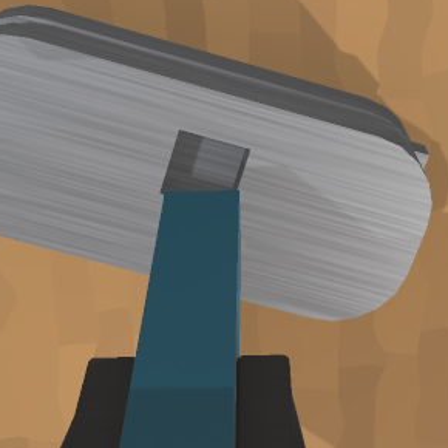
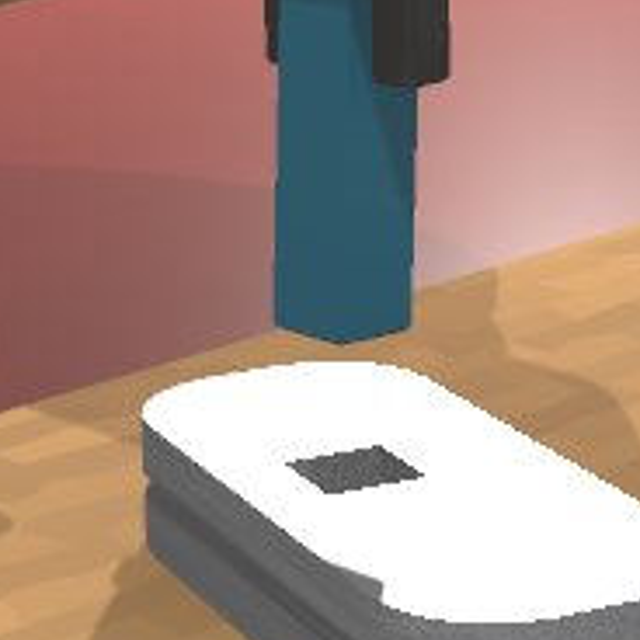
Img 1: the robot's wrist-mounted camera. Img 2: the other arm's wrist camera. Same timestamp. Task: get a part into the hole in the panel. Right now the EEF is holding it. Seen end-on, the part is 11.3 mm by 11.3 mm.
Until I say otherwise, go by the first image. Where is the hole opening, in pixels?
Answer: (204, 171)
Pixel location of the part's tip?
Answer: (203, 220)
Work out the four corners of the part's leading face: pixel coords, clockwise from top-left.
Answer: (169, 192), (235, 191), (237, 247), (172, 248)
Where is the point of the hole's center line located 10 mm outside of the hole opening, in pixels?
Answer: (201, 201)
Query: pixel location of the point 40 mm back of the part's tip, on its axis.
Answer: (183, 439)
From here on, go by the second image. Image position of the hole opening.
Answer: (354, 469)
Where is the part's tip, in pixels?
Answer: (341, 330)
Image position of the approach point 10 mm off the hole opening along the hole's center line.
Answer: (352, 387)
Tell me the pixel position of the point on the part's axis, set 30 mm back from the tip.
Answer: (348, 73)
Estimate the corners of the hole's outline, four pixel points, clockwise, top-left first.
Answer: (281, 462), (379, 444), (429, 477), (328, 496)
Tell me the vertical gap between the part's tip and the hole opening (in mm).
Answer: 17 mm
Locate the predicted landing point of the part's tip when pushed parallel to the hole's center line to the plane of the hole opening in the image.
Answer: (345, 470)
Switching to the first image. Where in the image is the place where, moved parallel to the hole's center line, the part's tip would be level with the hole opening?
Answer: (208, 167)
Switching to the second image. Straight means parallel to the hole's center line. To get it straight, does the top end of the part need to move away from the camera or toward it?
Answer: Toward
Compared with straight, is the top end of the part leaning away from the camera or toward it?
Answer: Away
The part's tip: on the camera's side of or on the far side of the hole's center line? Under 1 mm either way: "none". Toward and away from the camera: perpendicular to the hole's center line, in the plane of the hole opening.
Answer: none
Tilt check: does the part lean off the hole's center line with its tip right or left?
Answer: Left
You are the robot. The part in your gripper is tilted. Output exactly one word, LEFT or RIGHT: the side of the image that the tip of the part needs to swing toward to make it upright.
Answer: RIGHT
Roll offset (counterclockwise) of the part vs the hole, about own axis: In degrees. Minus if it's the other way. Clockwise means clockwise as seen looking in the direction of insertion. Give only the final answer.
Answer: 18
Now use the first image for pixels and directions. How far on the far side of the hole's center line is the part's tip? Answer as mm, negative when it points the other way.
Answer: -1
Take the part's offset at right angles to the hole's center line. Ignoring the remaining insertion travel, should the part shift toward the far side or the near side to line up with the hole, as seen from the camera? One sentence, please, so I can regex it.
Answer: It should shift toward the far side.
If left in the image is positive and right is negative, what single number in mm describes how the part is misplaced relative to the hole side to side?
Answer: -1 mm
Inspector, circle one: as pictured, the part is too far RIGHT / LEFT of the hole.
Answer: Right
